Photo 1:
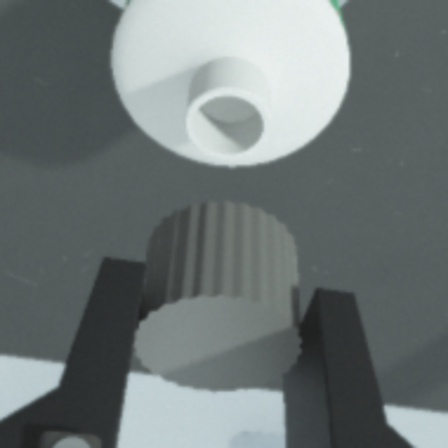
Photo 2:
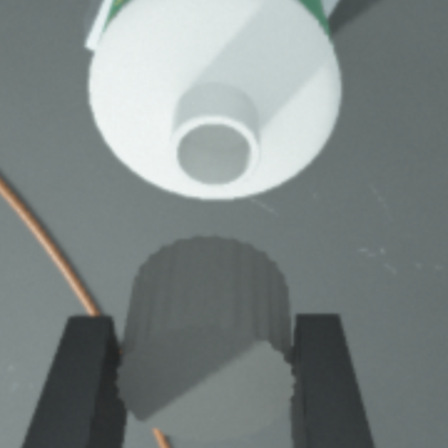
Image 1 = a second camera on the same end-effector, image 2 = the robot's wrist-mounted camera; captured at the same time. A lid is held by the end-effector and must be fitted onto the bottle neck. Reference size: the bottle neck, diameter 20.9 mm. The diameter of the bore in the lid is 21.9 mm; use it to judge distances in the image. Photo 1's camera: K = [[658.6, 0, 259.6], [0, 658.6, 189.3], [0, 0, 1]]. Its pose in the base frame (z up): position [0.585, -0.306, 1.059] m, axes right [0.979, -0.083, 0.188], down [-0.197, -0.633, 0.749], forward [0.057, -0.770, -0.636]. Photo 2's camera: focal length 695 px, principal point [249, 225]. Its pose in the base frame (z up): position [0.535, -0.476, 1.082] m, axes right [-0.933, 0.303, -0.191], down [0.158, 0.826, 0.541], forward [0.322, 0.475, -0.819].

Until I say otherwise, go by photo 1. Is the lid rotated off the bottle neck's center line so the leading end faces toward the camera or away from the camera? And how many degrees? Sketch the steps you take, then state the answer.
If it were straight, the lid would be seen about 46° from end-on
It's seen about 48° from end-on
Its tail end leans 48 - 46 = 2° away from the camera, so its leading end points toward the camera
=> toward, 2°
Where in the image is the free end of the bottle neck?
[228, 126]
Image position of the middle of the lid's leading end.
[221, 254]
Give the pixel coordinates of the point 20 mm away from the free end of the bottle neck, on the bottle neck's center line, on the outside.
[225, 179]
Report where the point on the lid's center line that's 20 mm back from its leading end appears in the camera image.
[218, 345]
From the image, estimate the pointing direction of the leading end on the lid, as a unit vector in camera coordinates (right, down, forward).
[-0.01, -0.68, 0.73]
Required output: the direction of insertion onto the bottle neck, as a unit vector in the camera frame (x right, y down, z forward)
[-0.01, -0.65, 0.76]
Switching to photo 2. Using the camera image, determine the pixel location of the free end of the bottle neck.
[214, 155]
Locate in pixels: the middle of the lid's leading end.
[210, 296]
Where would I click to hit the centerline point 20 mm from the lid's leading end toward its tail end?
[206, 385]
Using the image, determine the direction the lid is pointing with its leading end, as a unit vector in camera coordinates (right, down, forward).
[-0.01, -0.61, 0.79]
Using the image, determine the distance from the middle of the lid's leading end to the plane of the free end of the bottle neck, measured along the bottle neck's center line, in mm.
43.1 mm
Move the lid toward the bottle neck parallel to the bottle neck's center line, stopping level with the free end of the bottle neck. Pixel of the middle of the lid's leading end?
[214, 158]
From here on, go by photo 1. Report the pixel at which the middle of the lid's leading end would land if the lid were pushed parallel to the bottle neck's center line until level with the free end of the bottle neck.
[228, 123]
